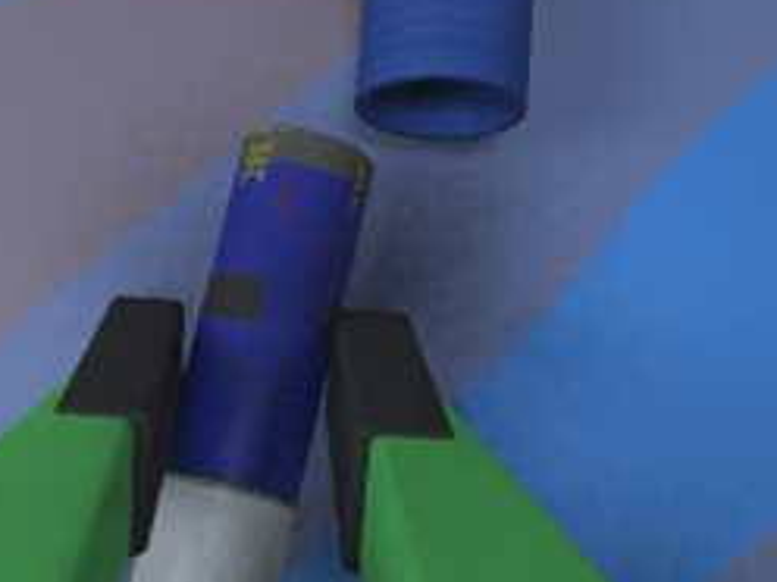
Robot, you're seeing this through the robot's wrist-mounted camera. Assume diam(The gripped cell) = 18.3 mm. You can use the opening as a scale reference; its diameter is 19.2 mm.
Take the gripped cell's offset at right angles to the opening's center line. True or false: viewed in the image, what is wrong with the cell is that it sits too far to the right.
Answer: False

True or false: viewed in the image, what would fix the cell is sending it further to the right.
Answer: True

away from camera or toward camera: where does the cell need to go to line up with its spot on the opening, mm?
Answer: away from camera, 3.4 mm

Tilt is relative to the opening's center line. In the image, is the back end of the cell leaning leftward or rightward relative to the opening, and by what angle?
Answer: Leftward, 7.6°

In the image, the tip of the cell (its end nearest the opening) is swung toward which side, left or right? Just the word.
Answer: right
